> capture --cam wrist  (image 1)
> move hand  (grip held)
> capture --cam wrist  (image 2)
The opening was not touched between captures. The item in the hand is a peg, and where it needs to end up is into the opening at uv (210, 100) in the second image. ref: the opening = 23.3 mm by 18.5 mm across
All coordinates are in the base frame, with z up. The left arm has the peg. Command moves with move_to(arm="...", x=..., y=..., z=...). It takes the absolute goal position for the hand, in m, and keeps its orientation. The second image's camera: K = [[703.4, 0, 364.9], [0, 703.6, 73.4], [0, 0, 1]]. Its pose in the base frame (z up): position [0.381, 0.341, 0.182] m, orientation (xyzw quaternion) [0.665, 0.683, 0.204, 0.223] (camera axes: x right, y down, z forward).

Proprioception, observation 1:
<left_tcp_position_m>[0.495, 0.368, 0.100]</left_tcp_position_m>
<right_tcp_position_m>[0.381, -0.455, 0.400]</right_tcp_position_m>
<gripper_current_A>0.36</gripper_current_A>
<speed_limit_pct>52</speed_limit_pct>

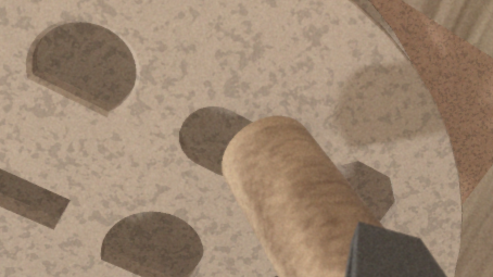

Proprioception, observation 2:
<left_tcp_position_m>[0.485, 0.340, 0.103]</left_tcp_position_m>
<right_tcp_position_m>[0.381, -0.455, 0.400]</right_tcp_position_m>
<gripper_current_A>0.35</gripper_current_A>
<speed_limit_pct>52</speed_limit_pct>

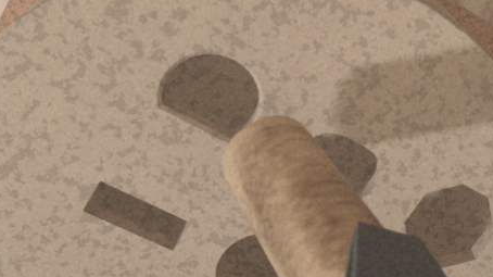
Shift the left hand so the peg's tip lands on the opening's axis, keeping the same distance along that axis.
move_to(arm="left", x=0.475, y=0.327, z=0.103)
